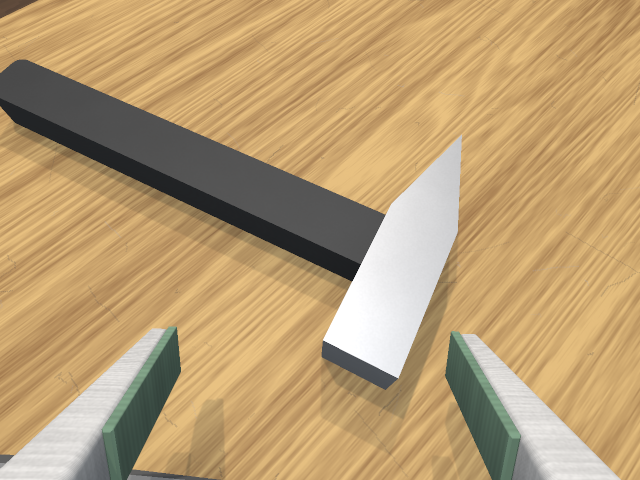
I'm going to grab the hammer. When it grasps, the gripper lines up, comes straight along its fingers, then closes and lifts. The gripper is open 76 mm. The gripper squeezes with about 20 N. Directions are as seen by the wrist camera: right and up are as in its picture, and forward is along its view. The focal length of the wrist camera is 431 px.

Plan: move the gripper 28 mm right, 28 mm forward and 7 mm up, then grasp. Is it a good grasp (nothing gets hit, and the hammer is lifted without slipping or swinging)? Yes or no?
Yes

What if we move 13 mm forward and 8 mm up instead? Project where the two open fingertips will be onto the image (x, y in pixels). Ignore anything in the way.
(192, 311) and (434, 315)
